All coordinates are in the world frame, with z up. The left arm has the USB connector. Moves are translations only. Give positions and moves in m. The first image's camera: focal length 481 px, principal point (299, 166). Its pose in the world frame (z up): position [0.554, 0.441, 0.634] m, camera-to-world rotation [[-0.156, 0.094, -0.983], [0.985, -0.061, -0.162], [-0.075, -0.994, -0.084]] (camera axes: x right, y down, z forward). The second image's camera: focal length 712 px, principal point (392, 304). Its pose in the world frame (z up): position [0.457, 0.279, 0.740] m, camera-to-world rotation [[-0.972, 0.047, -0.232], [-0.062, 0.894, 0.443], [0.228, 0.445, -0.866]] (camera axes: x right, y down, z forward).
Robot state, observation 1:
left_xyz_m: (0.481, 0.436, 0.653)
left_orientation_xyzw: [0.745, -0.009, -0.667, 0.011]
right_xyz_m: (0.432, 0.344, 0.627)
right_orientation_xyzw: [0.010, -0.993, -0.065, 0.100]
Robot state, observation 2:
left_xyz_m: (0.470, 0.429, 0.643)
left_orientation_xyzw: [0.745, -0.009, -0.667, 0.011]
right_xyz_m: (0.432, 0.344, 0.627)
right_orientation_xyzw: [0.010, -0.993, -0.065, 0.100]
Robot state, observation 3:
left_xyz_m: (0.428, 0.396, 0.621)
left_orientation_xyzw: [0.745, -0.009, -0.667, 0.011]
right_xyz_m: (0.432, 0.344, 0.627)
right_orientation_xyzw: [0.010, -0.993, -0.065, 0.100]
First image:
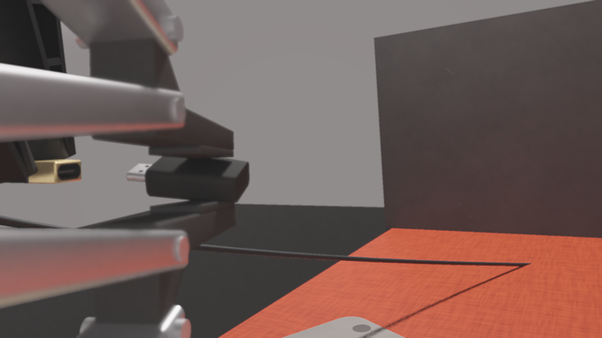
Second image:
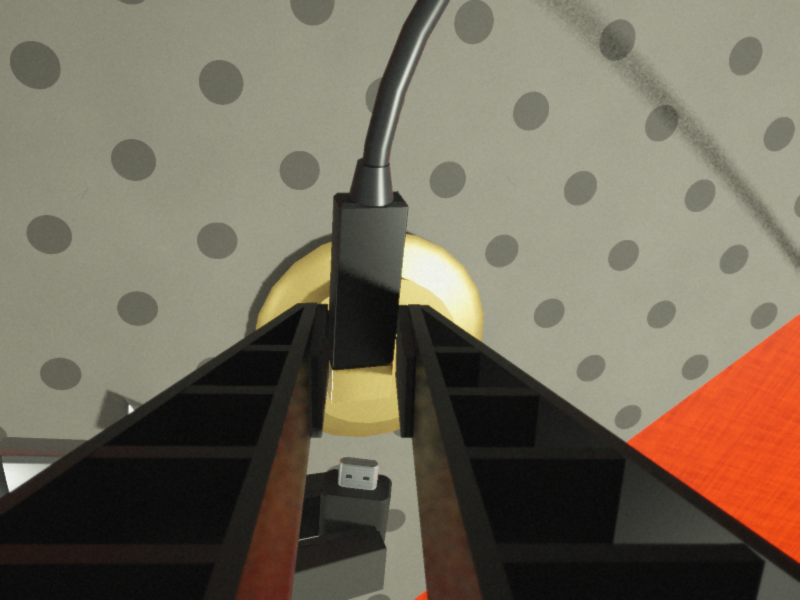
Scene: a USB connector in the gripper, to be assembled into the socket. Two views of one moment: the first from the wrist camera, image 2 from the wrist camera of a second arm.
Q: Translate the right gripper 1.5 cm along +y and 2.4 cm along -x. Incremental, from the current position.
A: (-0.024, 0.015, 0.000)
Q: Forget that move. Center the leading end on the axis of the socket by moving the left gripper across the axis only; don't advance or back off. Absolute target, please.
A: (0.429, 0.396, 0.621)
